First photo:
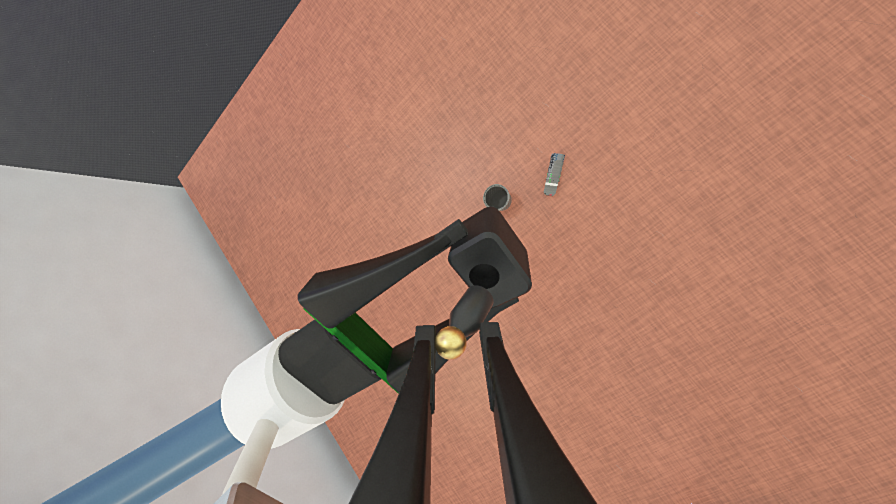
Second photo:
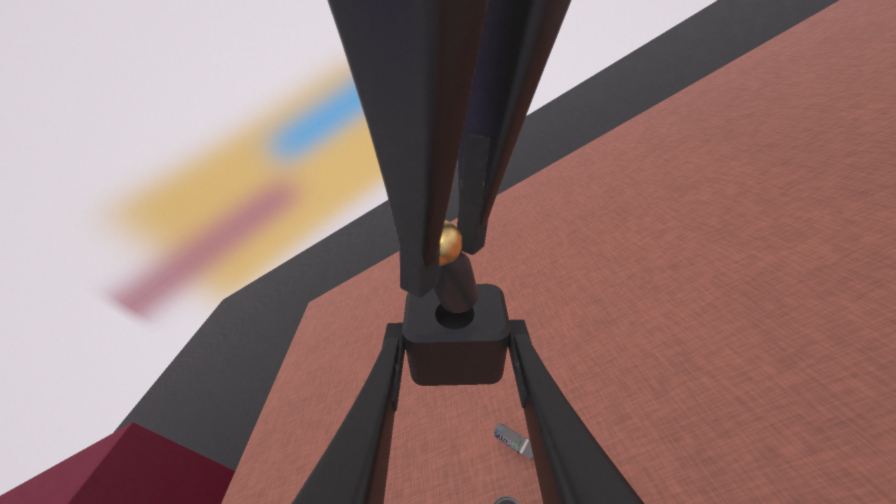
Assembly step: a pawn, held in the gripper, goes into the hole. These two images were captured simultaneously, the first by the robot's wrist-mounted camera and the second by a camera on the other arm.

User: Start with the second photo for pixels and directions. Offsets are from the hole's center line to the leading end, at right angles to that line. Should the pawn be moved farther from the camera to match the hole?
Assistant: Yes
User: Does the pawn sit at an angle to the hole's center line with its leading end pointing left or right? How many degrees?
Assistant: Right, 10 degrees
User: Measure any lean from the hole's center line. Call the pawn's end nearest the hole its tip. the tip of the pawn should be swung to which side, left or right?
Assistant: left
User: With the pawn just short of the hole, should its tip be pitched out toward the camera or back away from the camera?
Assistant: Out toward the camera
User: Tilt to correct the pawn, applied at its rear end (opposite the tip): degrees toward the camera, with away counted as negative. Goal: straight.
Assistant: -15°
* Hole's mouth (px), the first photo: (484, 276)
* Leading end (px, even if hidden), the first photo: (479, 297)
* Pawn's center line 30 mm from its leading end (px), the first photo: (453, 337)
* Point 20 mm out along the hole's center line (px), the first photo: (482, 300)
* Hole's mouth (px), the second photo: (454, 313)
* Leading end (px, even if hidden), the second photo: (458, 295)
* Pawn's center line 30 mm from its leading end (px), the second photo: (441, 248)
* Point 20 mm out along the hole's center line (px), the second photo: (454, 277)
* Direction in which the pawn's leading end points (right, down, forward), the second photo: [0.20, 0.57, 0.80]
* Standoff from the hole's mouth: 13.9 mm
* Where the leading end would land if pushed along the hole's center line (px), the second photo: (458, 319)
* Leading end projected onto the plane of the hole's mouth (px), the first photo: (481, 281)
